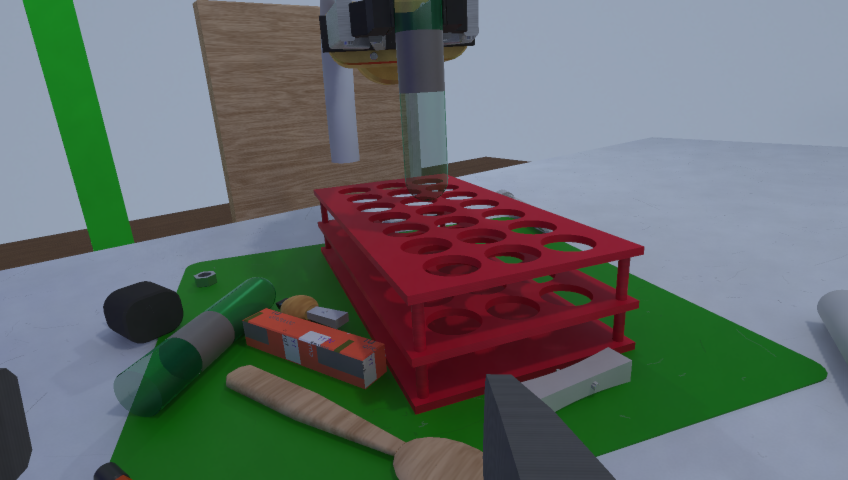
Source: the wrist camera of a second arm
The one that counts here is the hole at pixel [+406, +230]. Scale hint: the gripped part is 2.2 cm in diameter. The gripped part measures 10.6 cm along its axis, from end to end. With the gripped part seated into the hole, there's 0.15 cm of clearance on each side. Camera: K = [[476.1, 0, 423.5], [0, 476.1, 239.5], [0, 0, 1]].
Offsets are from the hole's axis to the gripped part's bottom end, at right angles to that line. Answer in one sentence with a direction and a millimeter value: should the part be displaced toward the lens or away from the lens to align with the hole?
It should be displaced 3.9 mm away from the lens.
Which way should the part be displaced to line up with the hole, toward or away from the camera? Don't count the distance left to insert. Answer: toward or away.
away
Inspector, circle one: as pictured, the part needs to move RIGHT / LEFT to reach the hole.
Left
